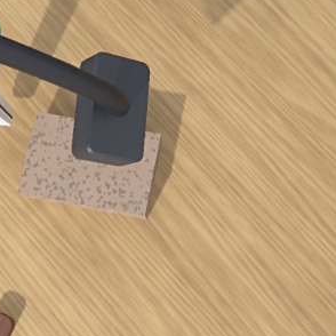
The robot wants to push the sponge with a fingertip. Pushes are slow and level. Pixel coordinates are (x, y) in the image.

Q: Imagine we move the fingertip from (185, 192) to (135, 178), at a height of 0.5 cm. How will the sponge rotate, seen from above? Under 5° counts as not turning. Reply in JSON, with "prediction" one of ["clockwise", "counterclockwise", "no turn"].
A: {"prediction": "no turn"}
